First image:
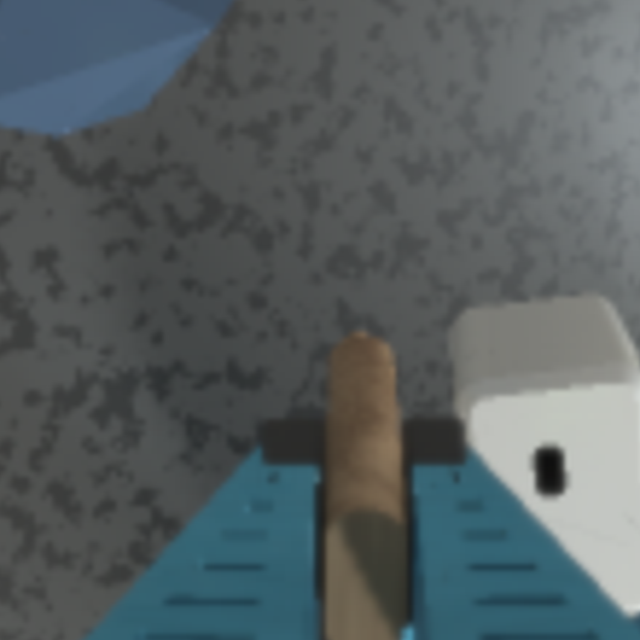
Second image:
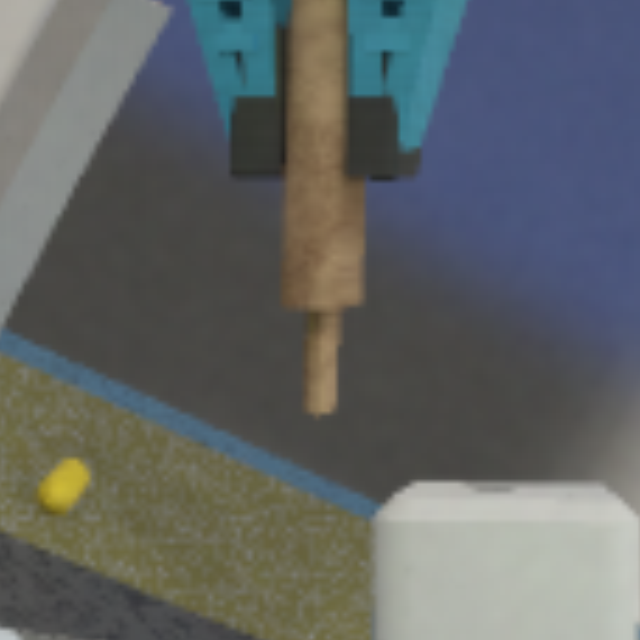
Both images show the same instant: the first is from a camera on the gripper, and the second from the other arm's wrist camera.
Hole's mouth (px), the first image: (549, 471)
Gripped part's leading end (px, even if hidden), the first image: (359, 353)
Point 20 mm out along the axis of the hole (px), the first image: (564, 543)
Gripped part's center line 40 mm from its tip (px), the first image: (365, 560)
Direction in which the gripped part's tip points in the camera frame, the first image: [0.03, -0.38, 0.92]
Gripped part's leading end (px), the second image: (319, 411)
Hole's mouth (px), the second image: (494, 487)
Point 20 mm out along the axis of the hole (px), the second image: (495, 273)
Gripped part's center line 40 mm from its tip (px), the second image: (331, 35)
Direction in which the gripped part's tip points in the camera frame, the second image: [-0.04, 0.97, 0.22]
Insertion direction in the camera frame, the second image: [-0.01, 1.00, 0.07]
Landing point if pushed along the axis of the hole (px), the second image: (319, 477)
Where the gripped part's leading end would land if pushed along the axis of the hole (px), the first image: (362, 335)
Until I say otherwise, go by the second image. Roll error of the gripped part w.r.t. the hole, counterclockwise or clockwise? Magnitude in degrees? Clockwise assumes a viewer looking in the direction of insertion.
Hard to tell from this view: probably between 23° clockwise and 6° counterclockwise. A closer look or another angle would help.
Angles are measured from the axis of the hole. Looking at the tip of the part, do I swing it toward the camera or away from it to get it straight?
Toward
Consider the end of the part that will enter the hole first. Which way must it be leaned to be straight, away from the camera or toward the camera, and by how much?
Toward the camera, 9°
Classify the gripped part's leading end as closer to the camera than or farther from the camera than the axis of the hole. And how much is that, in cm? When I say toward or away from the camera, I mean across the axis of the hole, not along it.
Farther, 1.99 cm
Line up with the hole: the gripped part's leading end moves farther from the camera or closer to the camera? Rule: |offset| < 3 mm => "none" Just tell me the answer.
Closer
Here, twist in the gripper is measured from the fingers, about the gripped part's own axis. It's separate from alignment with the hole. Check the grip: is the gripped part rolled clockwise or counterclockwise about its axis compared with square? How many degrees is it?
Hard to tell from this view: somewhere between 9° clockwise and 20° counterclockwise. A closer look or another angle would help.
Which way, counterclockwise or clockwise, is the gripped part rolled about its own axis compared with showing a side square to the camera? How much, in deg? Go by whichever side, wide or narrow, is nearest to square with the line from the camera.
Can't tell exactly from this view: probably between 54° clockwise and 6° clockwise. A closer look or another angle would help.
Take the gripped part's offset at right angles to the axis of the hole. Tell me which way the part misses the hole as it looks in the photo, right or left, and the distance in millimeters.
Left, 17.6 millimeters
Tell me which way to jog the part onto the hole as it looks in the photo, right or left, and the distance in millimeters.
Right, 17.6 millimeters
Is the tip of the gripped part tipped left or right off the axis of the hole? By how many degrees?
Left, 1°
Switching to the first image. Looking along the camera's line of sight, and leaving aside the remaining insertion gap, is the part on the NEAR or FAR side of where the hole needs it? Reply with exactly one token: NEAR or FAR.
NEAR
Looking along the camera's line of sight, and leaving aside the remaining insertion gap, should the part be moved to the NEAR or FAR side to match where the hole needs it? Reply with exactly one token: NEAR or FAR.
FAR
